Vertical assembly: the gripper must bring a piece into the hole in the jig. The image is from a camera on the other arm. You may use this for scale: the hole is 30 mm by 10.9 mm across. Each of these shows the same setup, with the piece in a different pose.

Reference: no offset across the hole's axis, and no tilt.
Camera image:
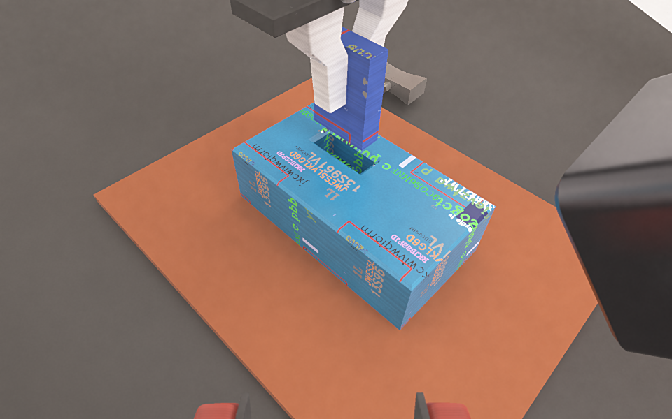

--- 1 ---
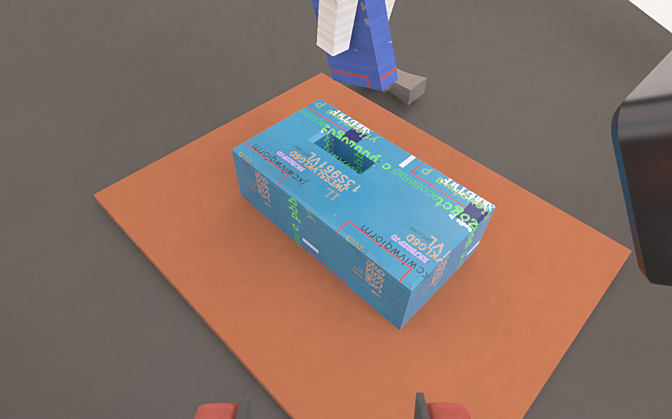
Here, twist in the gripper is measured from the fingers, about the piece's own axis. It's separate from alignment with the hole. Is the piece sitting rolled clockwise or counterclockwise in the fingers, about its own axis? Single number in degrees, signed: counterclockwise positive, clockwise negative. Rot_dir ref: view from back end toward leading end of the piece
-2

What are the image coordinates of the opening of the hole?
(344, 149)

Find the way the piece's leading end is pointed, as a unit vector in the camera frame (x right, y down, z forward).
[0.24, 0.73, 0.64]

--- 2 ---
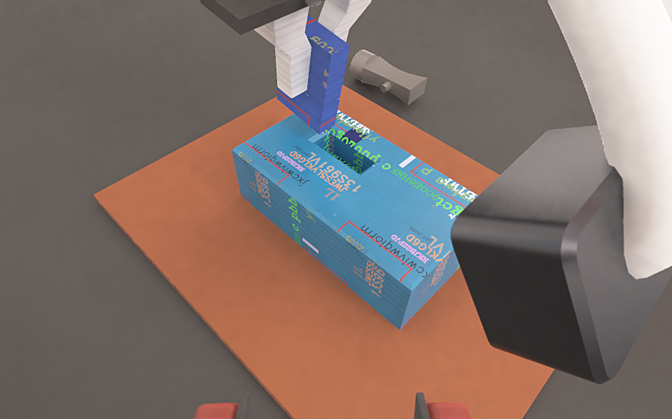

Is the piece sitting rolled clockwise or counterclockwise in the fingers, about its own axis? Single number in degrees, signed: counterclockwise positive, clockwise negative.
0

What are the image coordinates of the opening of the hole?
(344, 149)

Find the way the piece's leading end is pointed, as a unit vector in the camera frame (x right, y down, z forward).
[-0.14, 0.56, 0.82]

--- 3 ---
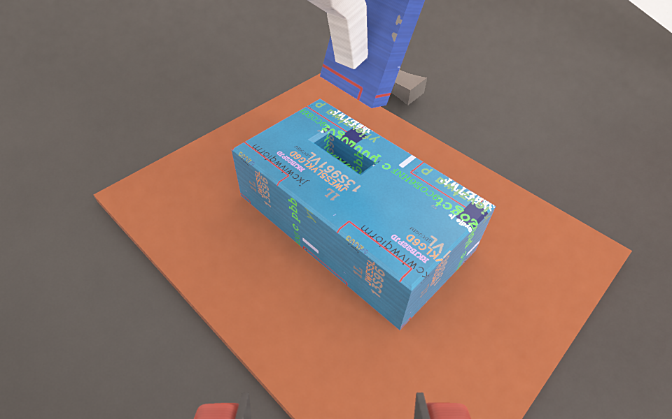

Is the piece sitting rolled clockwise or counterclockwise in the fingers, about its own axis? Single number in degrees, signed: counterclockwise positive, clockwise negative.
-8

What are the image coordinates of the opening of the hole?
(344, 149)

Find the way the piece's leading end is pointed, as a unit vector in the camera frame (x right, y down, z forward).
[-0.27, 0.78, 0.57]

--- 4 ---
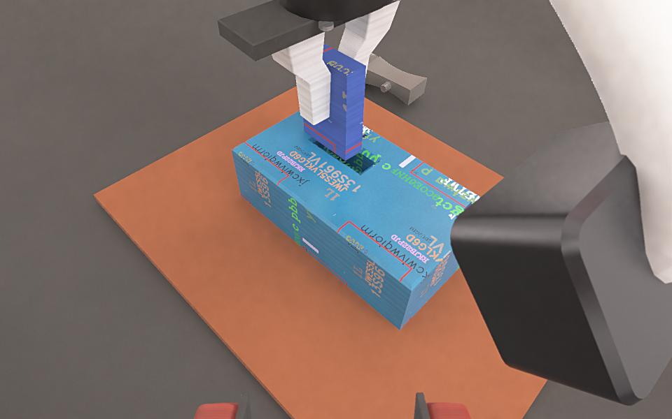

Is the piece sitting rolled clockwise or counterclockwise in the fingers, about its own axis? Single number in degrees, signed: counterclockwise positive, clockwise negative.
0

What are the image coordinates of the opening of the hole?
(344, 149)

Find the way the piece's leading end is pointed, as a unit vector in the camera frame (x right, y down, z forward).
[0.00, 0.68, 0.73]

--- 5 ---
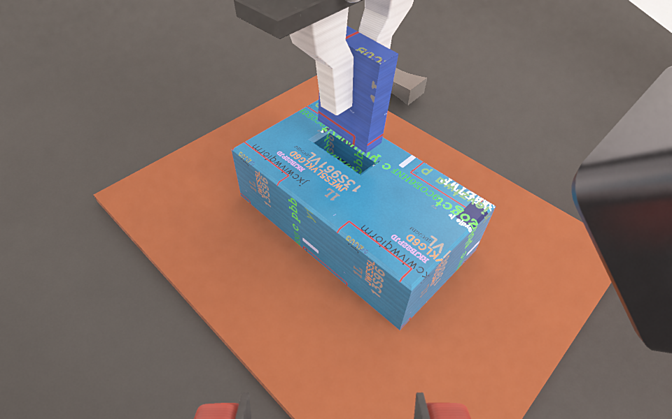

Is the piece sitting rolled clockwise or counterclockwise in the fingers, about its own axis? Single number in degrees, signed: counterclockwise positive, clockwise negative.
0

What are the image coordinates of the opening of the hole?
(344, 149)

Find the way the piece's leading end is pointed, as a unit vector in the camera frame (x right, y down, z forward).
[-0.06, 0.64, 0.77]

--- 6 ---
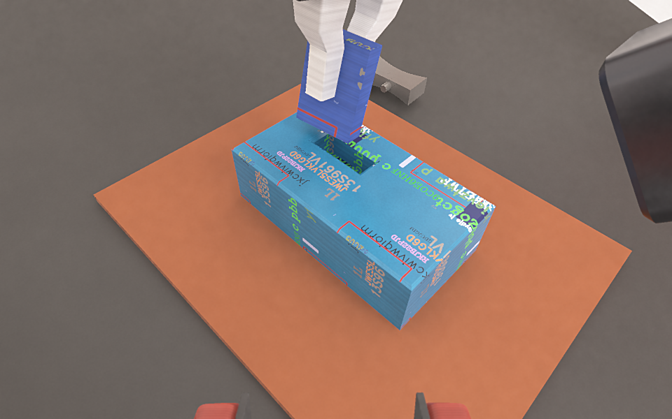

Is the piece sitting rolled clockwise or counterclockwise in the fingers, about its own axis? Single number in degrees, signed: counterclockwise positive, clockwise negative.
6

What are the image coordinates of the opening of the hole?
(344, 149)

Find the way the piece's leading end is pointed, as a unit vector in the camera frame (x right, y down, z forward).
[-0.19, 0.75, 0.63]

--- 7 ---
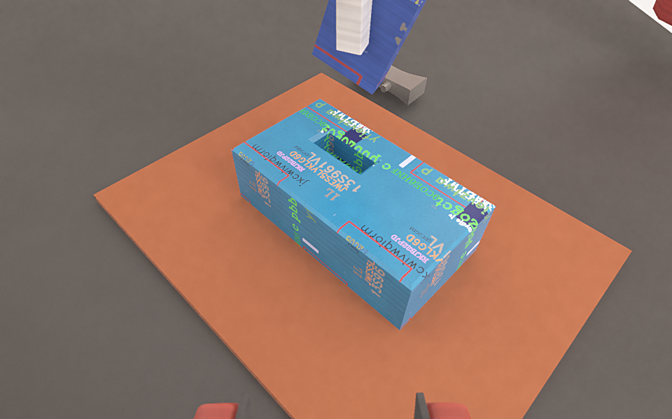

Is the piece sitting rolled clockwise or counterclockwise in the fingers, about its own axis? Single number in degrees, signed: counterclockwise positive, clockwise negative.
-6

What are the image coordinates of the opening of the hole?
(344, 149)

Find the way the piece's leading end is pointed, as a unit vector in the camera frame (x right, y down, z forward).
[-0.28, 0.43, 0.86]
